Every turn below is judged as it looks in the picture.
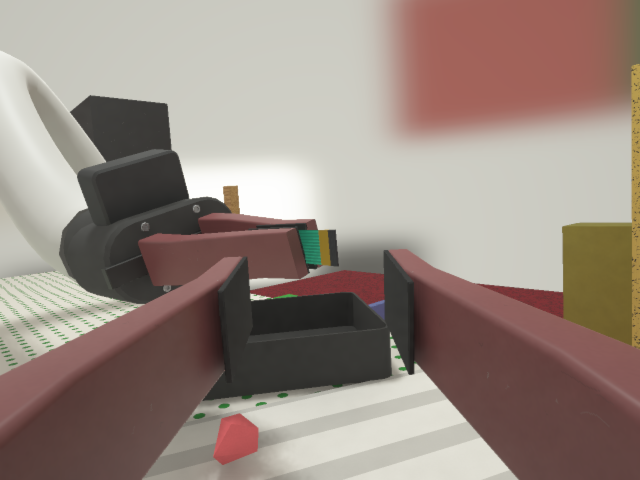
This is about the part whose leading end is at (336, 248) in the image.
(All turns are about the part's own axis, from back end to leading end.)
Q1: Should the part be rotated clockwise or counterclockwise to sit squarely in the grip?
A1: Counterclockwise
